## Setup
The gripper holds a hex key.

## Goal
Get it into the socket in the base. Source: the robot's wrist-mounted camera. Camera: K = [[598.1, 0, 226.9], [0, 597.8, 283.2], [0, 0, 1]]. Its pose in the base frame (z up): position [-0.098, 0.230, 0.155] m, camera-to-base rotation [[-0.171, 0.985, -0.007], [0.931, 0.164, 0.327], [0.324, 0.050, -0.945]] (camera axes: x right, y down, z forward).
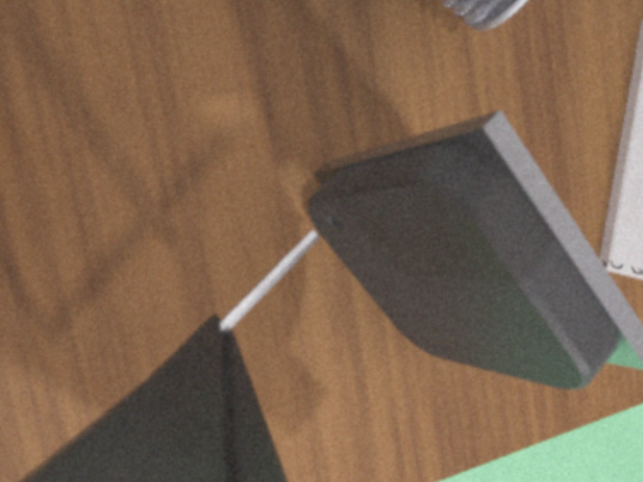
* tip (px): (315, 234)
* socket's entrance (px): (334, 222)
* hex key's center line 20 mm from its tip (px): (261, 288)
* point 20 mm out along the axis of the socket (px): (283, 275)
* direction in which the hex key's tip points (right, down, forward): [0.70, -0.70, 0.15]

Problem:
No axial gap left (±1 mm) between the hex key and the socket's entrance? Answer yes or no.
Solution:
no
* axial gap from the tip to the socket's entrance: 7.2 mm
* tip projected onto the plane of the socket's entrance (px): (334, 215)

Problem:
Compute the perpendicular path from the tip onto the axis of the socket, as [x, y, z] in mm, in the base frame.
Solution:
[1.4, 1.9, -2.8]

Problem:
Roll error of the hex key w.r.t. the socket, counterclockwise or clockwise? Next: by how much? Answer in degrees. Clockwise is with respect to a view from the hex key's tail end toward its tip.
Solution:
Can't tell exactly from this view: probably between 8.0° clockwise and 58.0° counterclockwise. I'd look again from closer, or from another side.

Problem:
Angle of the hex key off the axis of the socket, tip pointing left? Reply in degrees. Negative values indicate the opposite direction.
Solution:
-0.4

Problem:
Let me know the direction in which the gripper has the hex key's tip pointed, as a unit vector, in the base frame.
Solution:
[-0.81, 0.59, 0.05]

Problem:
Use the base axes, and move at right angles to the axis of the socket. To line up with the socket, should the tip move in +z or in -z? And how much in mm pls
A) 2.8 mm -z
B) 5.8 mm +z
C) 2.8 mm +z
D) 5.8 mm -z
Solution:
A

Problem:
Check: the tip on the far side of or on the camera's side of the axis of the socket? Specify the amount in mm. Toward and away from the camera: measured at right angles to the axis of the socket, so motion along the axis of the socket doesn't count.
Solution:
3.4 mm to the camera's side

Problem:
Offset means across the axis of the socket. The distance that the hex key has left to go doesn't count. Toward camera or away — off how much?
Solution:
3.4 mm toward the camera.
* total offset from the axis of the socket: 3.7 mm
